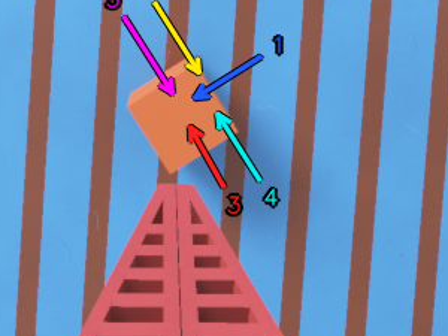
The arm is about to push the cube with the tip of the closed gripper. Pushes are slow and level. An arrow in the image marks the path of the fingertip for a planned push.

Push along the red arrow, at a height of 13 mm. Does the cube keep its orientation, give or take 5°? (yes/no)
yes
